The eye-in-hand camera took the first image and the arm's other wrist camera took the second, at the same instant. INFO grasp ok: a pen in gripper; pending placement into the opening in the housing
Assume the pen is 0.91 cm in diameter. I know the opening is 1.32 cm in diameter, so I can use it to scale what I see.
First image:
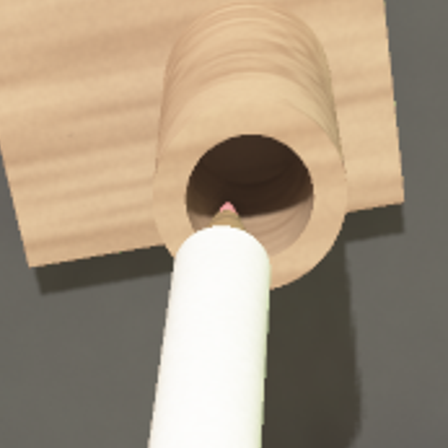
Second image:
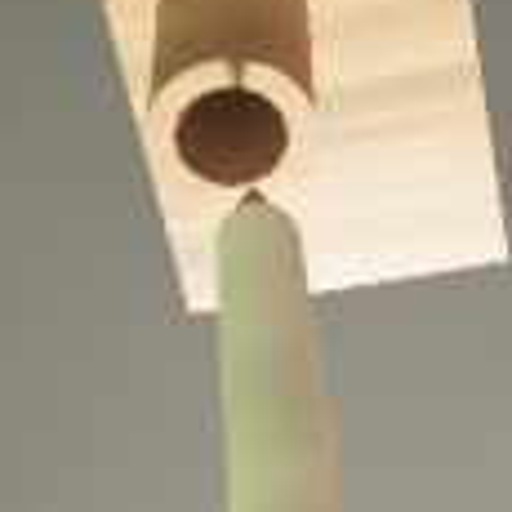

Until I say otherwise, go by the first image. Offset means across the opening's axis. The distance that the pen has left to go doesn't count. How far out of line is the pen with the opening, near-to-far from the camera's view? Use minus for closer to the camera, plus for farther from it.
-2.1 mm
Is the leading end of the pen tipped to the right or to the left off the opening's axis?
Right
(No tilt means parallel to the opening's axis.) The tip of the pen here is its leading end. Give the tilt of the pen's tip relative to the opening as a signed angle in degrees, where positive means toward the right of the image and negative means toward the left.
+3°
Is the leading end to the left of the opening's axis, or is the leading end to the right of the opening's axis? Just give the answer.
Left
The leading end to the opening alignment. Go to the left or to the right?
Right
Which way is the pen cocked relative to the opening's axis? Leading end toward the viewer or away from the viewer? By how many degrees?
Toward, 6°
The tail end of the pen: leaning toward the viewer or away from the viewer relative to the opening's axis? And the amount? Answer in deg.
Away, 6°
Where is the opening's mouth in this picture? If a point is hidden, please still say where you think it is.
(249, 199)
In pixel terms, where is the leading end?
(228, 207)
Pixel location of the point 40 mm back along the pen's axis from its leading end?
(206, 435)
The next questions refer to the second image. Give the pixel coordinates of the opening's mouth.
(231, 137)
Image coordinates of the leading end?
(251, 188)
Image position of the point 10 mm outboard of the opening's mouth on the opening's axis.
(231, 182)
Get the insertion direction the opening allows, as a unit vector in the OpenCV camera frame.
[0.04, -0.54, 0.84]
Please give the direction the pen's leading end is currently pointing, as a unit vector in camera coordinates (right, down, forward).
[0.00, -0.44, 0.90]
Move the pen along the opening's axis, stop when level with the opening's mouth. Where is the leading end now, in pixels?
(251, 152)
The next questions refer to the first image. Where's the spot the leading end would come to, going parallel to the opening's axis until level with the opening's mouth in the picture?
(228, 179)
